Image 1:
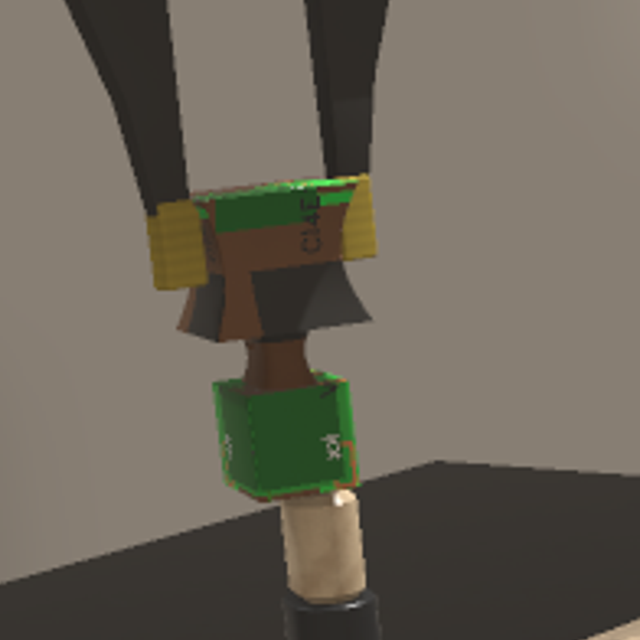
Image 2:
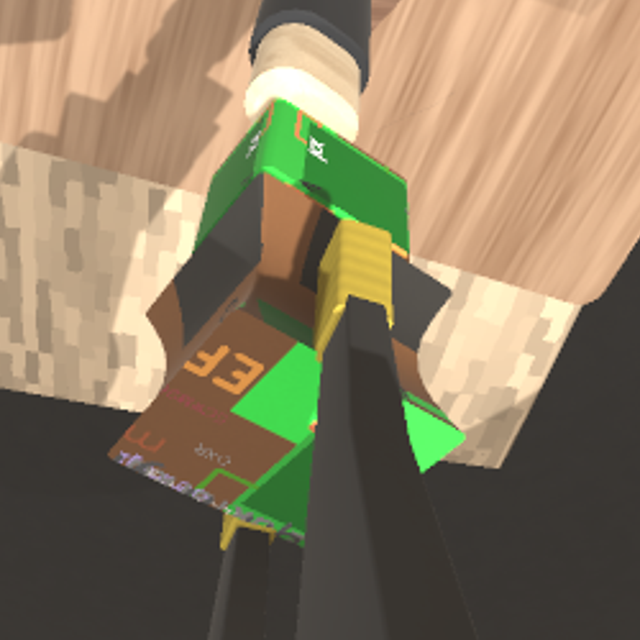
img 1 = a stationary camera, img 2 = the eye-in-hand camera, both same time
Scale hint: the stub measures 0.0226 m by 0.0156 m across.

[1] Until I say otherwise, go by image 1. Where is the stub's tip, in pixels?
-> (316, 489)
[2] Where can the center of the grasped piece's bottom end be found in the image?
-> (291, 485)
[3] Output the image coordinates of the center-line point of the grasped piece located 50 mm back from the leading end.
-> (265, 260)
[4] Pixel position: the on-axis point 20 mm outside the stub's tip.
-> (306, 402)
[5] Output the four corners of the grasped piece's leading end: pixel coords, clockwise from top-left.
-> (222, 484), (320, 468), (362, 486), (260, 504)
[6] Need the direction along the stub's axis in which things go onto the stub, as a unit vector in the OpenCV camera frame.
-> [0.10, 0.97, 0.21]
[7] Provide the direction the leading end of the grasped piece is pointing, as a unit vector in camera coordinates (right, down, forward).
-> [0.10, 0.97, 0.21]
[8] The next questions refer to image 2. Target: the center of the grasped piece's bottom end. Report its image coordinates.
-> (308, 180)
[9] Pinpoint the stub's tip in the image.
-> (300, 120)
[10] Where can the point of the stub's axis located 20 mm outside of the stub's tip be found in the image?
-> (292, 178)
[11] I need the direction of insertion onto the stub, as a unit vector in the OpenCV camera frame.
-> [0.02, -0.69, 0.72]
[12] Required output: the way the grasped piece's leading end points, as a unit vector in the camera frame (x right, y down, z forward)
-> [0.02, -0.69, 0.72]
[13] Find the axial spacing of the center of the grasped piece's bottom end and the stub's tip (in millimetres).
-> 3.3 mm
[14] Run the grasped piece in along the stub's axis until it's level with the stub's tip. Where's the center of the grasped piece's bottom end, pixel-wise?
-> (309, 170)
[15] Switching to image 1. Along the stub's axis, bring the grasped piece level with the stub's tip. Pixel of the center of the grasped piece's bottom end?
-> (293, 500)
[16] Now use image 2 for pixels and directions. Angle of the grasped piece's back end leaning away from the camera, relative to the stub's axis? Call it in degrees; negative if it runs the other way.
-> 0
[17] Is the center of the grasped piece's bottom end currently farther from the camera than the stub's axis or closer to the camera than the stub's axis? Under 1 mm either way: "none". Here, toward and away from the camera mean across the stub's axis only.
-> Farther
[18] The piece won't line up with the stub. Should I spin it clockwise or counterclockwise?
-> Spin it 2° clockwise.
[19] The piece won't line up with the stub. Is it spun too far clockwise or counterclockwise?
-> It's spun 2° too far counterclockwise.
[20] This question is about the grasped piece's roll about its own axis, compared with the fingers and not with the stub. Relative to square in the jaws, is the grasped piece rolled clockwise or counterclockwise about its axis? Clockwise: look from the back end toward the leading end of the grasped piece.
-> Clockwise
